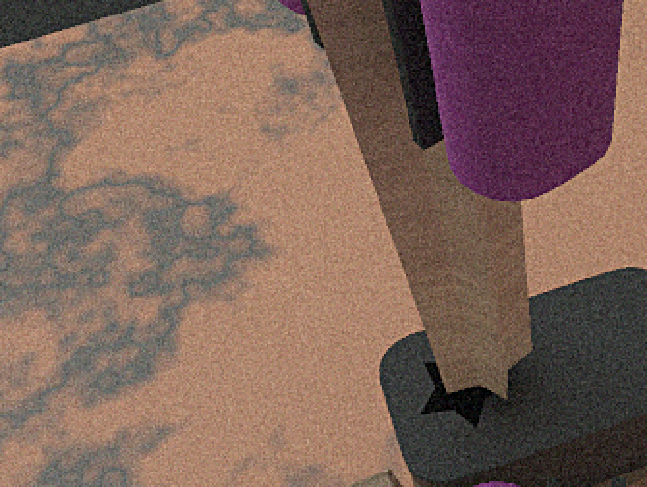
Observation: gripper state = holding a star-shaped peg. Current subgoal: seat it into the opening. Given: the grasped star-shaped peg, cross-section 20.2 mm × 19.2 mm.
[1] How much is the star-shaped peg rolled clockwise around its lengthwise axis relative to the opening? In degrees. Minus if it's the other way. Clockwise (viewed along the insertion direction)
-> -10.1
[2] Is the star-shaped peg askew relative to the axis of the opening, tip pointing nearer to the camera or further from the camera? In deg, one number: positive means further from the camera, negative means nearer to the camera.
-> 5.5
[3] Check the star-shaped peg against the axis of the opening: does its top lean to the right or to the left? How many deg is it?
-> 1.3° right
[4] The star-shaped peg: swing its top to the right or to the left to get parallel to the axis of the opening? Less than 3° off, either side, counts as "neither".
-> neither
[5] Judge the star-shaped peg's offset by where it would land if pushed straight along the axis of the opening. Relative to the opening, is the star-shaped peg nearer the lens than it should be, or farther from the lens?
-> Farther
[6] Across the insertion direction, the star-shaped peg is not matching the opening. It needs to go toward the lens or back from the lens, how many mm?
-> Toward the lens, 2 mm.
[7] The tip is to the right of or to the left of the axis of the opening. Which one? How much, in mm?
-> 6 mm right
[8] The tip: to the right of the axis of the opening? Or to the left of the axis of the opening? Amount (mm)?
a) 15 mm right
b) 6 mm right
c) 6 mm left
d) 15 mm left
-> b
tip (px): (483, 359)
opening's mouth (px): (462, 385)
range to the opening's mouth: 17.2 cm
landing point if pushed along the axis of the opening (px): (486, 370)
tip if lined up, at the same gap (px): (458, 375)
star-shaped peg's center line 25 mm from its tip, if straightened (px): (464, 294)
